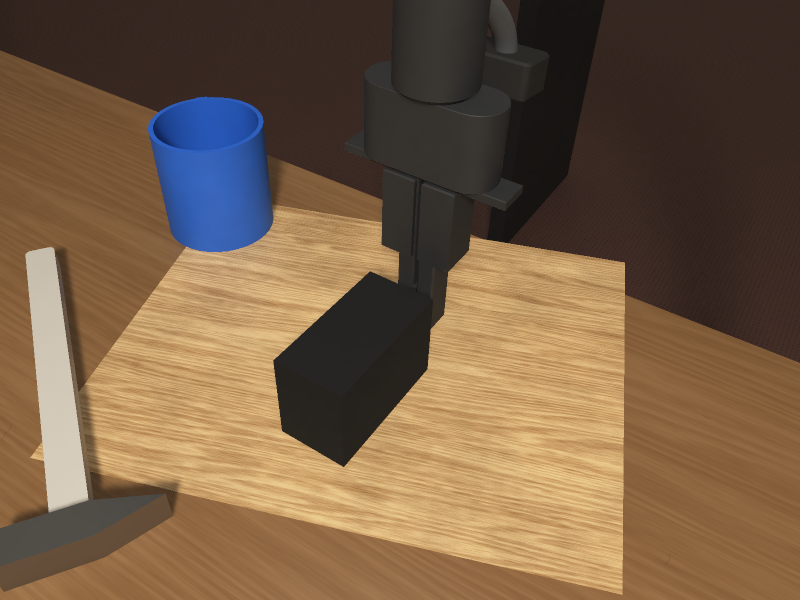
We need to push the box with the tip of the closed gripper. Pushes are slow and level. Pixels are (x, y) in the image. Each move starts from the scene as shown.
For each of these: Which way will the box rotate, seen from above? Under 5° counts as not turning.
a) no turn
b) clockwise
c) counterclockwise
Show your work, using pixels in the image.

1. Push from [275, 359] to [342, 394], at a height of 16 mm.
Center of mass: [357, 365]
Looking along the push, its line passes 14 mm right of the center of mass.
Pushing on the right turns it counterclockwise.
Answer: c

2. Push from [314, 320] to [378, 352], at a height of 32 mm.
Center of mass: [357, 365]
Looking along the push, its line passes 16 mm left of the center of mass.
Pushing on the left turns it clockwise.
Answer: b
